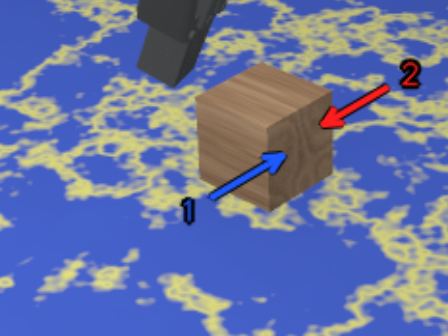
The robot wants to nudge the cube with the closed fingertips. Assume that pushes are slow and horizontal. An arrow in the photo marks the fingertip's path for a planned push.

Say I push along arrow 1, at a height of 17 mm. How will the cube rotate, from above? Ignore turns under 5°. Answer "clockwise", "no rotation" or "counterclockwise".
counterclockwise

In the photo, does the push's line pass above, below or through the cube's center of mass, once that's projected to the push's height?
Below it

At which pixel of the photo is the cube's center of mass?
[265, 135]

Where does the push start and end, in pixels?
From [212, 197] to [281, 156]
